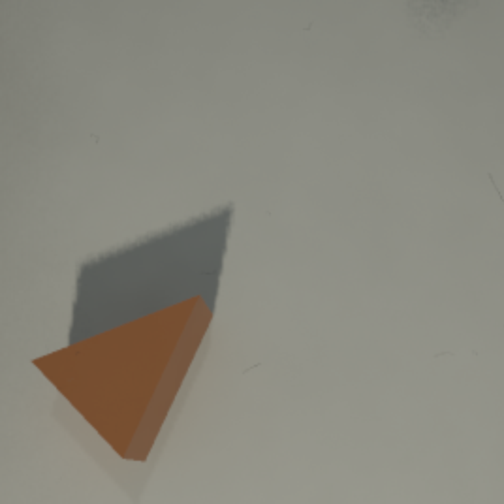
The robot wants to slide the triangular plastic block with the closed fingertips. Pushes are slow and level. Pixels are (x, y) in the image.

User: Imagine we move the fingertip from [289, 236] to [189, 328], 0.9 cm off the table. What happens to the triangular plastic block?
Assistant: It slides along with almost no turn.
